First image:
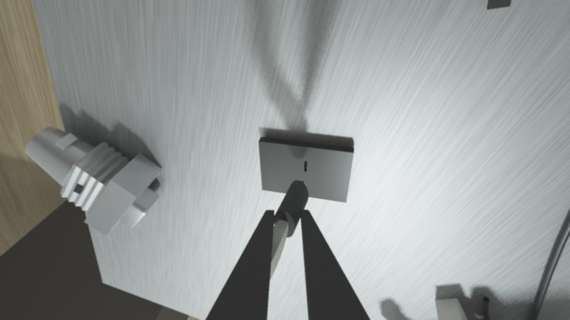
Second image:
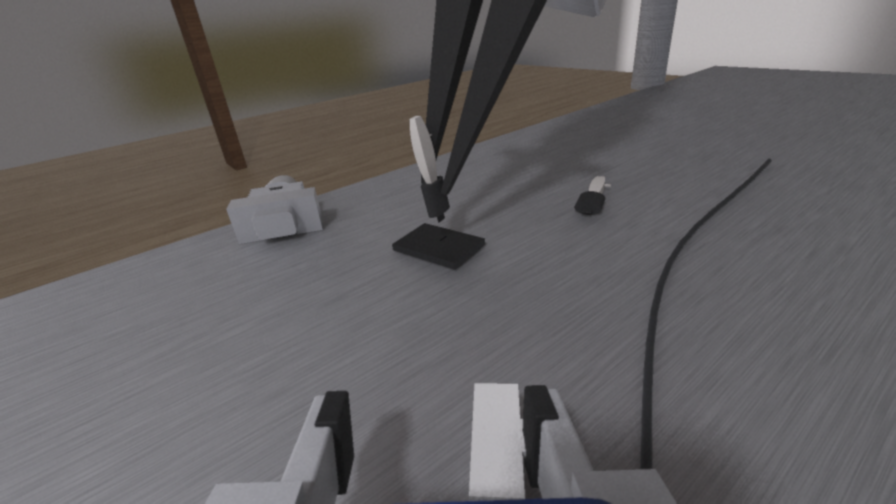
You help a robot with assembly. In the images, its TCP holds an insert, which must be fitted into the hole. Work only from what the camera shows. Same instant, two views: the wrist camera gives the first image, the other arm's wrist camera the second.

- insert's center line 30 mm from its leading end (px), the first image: (280, 232)
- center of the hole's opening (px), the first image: (305, 166)
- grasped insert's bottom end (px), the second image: (441, 220)
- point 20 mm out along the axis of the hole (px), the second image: (440, 209)
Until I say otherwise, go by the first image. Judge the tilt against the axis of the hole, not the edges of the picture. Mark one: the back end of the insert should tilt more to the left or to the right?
right
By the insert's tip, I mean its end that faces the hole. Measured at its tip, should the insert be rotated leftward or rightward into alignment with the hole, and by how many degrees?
Leftward, 7°
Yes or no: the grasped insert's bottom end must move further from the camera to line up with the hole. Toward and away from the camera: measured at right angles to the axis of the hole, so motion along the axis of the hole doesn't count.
no
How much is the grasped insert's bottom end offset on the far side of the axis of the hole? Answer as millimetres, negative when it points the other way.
1.3
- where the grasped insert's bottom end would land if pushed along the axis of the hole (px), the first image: (307, 169)
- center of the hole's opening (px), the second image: (443, 238)
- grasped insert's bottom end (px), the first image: (302, 185)
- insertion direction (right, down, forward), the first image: [0.23, -0.58, 0.78]
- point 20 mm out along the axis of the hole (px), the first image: (297, 191)
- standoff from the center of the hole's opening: 13.6 mm
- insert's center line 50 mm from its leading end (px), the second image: (421, 141)
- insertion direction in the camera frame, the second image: [0.08, 0.86, 0.50]
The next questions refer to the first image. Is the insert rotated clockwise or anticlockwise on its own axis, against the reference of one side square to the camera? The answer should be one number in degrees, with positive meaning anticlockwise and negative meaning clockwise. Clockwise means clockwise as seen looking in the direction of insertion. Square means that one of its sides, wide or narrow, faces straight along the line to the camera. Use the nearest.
18
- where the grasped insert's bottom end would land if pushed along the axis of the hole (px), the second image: (443, 239)
